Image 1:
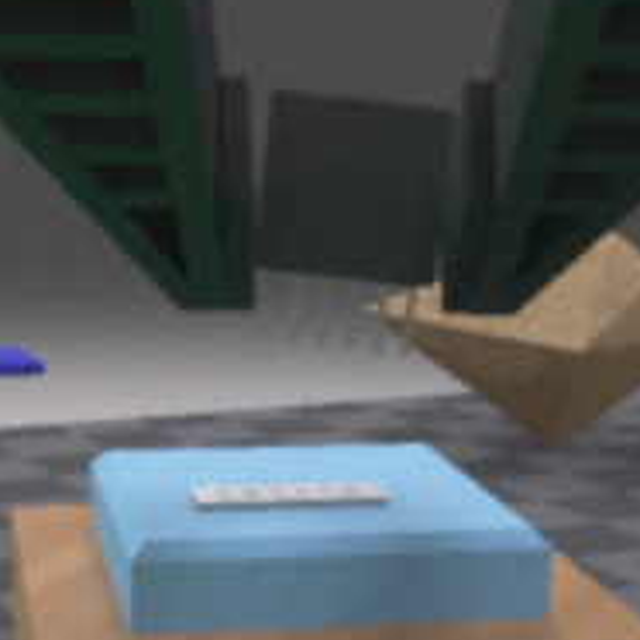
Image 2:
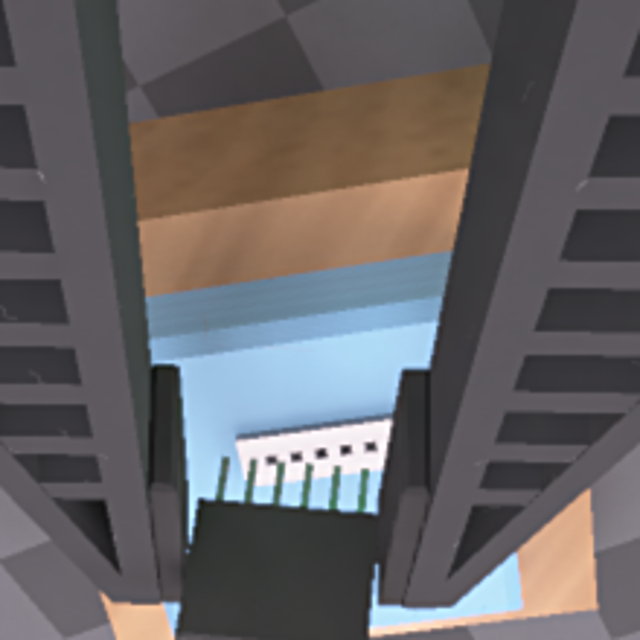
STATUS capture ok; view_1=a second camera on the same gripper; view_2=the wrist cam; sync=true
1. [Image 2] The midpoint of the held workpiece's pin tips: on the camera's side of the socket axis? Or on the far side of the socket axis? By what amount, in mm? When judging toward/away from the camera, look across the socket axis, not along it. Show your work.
Image 2: leading end at [295, 465], socket at [333, 452]
Image 1: leading end at [335, 348], socket at [288, 492]
Let g be the gap along the axis, d the offset away from image 2's camera, and s the offset to the right in image 2
s ≈ -3.6 mm
In image 2 it looks 1.0 mm out along the axis: 0.66 g + 0.75 d + 0.01 s = 1.0
In image 1 it looks 13.1 mm out along the axis: 0.98 g + 0.22 d - 0.01 s = 13.1
Solving: g = 16.2 mm, d = -12.9 mm
So: 12.9 mm to the camera's side
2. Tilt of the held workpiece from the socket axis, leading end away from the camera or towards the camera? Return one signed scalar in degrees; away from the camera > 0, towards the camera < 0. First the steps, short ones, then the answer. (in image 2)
If it were straight, the held workpiece would be seen about 41° from end-on
It's seen about 46° from end-on
Its rear end leans 46 - 41 = 5° away from the camera, so its leading end points towards the camera
So: -5
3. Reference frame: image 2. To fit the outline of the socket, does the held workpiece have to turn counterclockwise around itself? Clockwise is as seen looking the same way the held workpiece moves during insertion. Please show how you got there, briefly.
Across its leading end, its midline runs from [222, 458] to [369, 471]
Matched to the socket, that would run from [223, 469] to [369, 460]
So it's rolled about 11° clockwise
So: Yes
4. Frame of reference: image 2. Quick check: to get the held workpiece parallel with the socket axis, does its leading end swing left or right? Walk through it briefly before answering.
Leading end at [295, 465]
20 mm back along its center line: [272, 636]
If it were straight, that would be at [296, 624]
The difference has a component of 24.0 px left
At about 11.81 px/mm, that's 24.0 / 11.81 = 2.0 mm
Its rear end leans asin(2.0 / 20) = 6° that way, so its leading end points right
So: Left
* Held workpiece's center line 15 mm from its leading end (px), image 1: [354, 180]
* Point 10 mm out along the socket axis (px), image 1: [289, 392]
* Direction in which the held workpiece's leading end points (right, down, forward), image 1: [-0.11, 0.98, 0.15]
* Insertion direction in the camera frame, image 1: [-0.02, 0.97, 0.23]
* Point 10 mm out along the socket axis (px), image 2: [334, 520]
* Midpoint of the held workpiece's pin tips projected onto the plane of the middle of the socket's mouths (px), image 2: [295, 351]
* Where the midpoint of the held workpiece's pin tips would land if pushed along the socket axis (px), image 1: [331, 522]
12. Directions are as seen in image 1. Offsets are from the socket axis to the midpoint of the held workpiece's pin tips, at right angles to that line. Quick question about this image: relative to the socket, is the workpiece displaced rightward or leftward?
It's displaced rightward.
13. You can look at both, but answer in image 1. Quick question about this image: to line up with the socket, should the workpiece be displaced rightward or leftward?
It should be displaced leftward.
